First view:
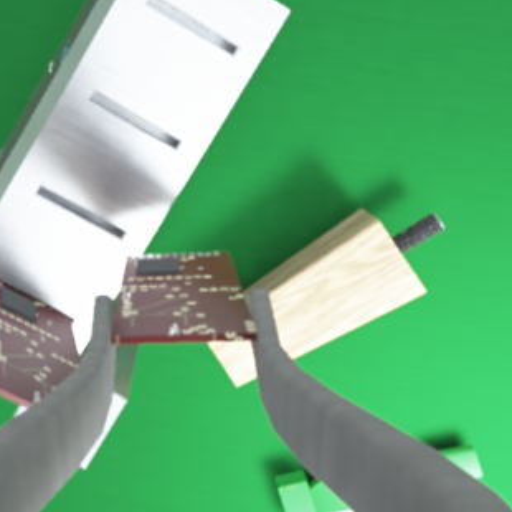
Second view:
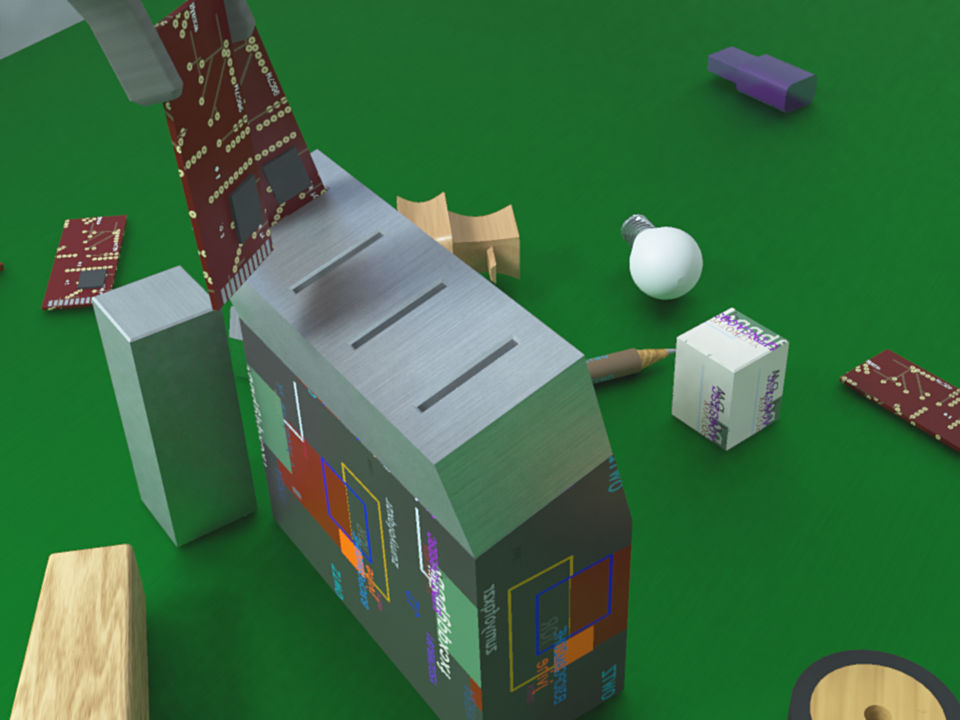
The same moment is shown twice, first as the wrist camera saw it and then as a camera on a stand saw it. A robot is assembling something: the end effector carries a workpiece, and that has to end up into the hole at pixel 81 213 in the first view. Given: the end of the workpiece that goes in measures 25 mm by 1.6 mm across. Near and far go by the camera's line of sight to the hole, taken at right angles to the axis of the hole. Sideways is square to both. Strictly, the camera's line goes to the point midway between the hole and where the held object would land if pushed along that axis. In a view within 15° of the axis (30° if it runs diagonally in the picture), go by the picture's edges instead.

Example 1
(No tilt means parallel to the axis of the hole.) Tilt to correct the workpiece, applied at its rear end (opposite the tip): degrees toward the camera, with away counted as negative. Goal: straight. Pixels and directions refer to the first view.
-11°
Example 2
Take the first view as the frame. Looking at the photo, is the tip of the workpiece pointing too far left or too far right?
It's pointing too far right.
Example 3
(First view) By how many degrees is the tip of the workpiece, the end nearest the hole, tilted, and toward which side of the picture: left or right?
7° to the right
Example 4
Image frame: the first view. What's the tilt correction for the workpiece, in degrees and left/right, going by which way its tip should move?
7° left
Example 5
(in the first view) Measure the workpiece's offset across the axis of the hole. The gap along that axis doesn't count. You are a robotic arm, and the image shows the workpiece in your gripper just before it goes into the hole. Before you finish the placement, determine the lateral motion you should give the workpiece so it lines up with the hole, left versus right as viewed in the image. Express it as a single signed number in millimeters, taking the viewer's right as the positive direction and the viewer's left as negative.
-16.0 mm
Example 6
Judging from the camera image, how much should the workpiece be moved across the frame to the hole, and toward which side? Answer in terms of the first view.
16.0 mm toward the left
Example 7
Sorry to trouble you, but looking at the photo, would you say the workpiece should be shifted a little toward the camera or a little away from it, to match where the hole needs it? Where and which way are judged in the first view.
toward
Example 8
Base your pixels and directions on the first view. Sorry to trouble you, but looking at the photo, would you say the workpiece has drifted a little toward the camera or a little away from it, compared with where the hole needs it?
away
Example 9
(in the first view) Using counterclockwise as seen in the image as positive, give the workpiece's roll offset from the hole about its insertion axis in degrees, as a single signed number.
34
